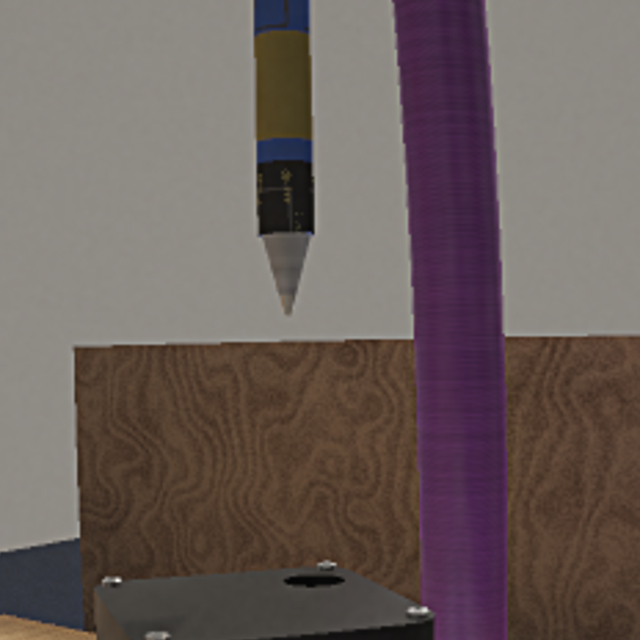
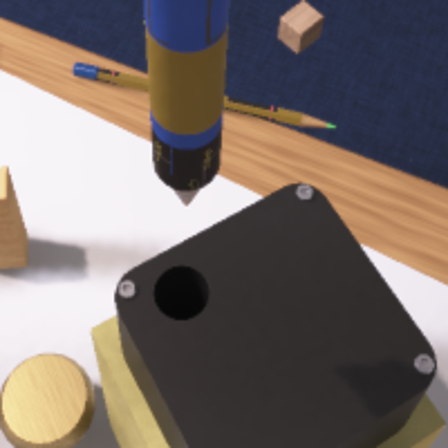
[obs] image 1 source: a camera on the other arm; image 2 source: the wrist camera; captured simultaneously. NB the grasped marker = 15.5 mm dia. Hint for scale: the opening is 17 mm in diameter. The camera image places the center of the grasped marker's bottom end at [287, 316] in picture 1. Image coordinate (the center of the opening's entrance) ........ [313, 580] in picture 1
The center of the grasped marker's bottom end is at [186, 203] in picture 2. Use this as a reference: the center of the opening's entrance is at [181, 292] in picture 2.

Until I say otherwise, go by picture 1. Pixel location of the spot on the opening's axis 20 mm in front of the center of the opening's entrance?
[312, 508]
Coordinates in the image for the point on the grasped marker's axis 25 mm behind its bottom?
[286, 223]
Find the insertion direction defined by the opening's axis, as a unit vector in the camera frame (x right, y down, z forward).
[0.02, 1.00, 0.05]
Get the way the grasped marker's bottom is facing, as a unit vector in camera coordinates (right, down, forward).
[0.02, 1.00, 0.05]
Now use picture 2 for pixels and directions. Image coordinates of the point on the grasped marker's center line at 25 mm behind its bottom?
[186, 153]
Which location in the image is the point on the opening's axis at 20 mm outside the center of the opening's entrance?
[181, 266]
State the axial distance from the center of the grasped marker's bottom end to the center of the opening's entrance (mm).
72
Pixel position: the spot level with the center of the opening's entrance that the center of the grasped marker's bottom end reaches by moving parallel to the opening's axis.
[186, 310]
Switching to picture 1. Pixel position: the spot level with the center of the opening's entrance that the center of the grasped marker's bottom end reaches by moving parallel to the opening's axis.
[293, 581]
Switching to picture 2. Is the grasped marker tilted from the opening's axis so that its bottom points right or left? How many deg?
0°
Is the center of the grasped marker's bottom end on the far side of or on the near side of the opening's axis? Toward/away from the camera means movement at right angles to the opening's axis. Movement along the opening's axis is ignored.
Near side
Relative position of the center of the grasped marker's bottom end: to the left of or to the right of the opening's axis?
Right
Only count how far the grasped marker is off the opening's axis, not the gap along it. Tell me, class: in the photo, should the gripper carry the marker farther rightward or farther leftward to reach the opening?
It should carry it farther leftward.
